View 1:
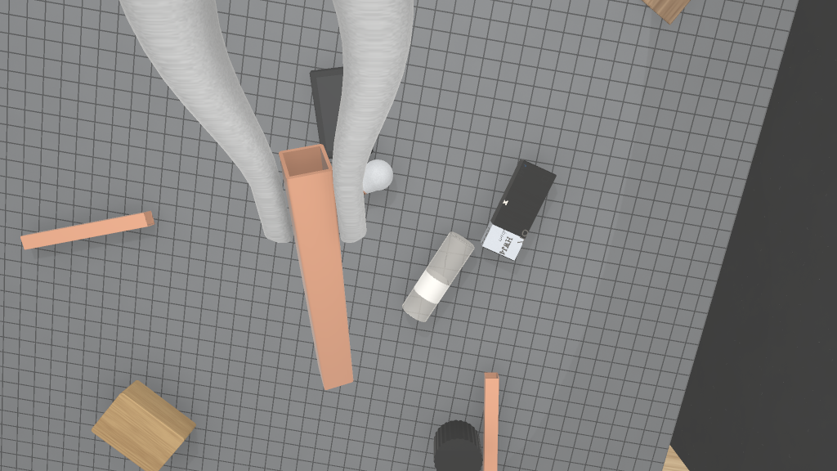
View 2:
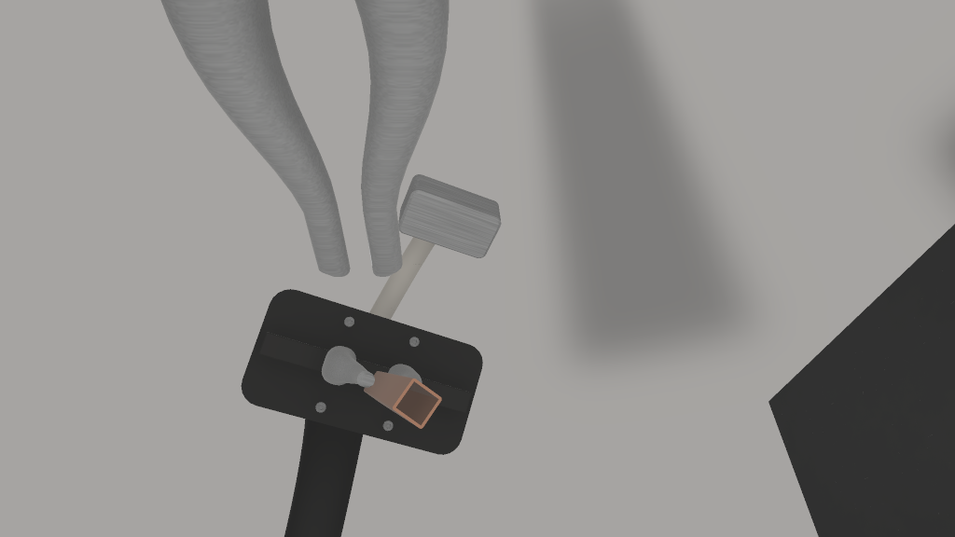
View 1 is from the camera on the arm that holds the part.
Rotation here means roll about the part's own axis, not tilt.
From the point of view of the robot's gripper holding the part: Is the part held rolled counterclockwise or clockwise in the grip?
Counterclockwise
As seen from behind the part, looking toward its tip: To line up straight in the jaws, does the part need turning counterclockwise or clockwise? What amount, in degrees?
19° clockwise
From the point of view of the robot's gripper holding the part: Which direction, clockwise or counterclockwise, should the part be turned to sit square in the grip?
Clockwise
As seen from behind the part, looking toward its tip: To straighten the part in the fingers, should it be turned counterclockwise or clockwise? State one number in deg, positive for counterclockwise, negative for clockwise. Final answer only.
-19
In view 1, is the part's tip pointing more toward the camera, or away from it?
Away
